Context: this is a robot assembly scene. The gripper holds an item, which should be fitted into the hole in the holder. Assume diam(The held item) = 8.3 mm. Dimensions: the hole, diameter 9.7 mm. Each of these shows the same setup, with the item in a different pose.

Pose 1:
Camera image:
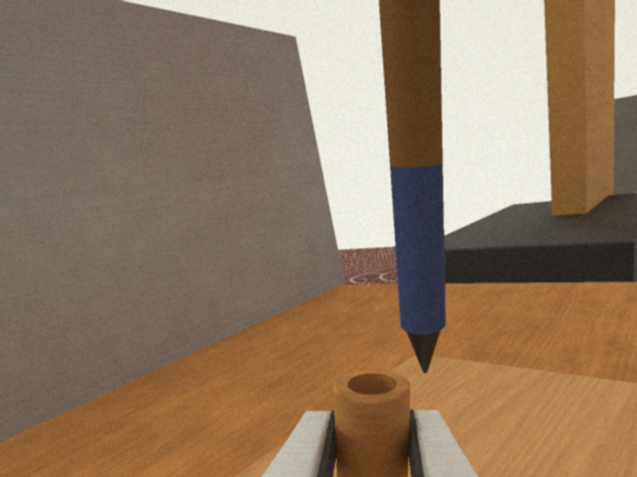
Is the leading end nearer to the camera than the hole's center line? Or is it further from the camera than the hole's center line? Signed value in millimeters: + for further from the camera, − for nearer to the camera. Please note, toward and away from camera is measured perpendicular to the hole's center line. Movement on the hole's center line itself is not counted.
0.7
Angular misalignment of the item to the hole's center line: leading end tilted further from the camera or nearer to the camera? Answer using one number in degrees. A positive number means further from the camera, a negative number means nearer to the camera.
7

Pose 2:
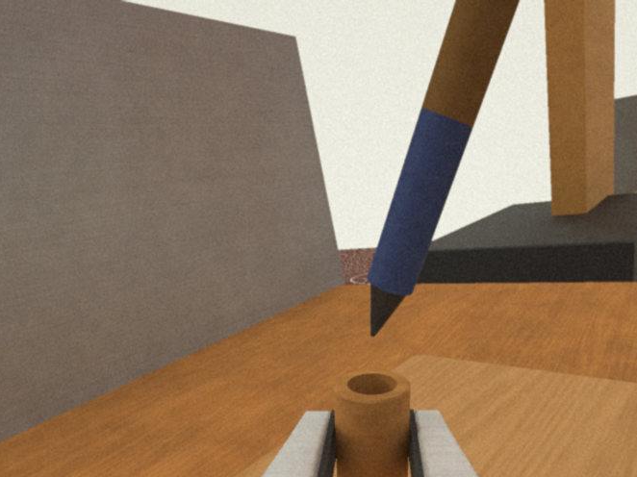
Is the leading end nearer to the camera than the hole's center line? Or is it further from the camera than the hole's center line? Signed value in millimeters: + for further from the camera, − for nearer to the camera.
-1.4
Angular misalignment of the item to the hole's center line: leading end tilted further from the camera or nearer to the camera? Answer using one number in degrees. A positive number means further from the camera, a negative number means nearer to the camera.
6
